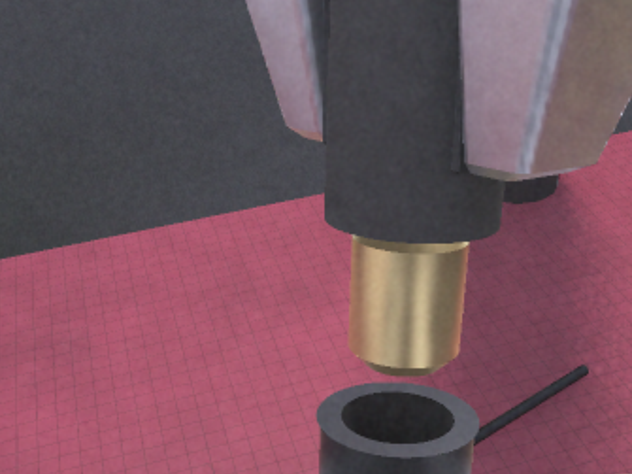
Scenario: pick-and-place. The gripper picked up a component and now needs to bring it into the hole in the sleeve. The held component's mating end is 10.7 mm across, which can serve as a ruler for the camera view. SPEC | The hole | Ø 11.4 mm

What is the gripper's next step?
It's lined up and straight, so guide it straight in.
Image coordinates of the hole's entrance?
x=397, y=416
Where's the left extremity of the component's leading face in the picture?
x=364, y=358
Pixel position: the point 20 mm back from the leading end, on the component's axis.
x=416, y=153
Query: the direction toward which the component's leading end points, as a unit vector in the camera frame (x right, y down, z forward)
[-0.03, 0.93, 0.37]
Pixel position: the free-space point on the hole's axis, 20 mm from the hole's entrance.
x=408, y=221
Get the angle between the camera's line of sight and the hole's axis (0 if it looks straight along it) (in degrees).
63
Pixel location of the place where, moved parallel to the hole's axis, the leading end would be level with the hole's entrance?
x=399, y=416
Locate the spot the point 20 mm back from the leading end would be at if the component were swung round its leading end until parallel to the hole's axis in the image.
x=414, y=153
